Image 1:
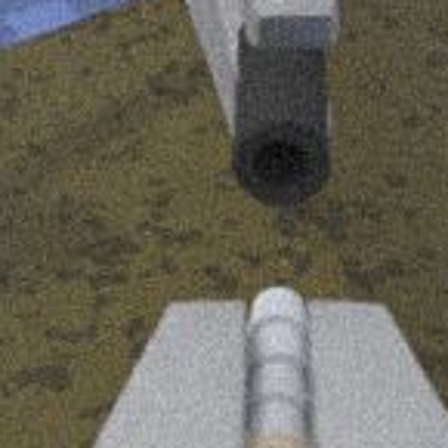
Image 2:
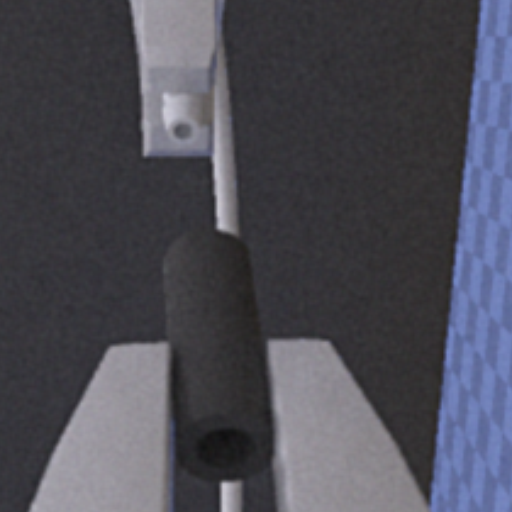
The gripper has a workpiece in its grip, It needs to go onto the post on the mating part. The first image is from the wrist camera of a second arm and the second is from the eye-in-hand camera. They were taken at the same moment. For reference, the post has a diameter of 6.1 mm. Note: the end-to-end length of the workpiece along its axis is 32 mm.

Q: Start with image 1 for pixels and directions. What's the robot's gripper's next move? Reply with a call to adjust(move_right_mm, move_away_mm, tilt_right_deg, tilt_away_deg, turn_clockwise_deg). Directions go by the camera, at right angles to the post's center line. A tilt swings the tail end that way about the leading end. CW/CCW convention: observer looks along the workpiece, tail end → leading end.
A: adjust(-0.1, -2.8, 0, -2, 0)
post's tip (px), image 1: [278, 307]
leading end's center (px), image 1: [281, 164]
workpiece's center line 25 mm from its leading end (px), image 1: [280, 63]
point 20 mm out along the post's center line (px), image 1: [280, 190]
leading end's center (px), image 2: [207, 261]
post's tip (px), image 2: [183, 131]
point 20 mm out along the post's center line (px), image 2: [184, 215]
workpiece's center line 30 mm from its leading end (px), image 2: [224, 437]
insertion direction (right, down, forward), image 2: [0.00, -0.60, 0.80]
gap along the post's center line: 29 mm
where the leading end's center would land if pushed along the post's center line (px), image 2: [202, 131]
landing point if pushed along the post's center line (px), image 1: [279, 330]
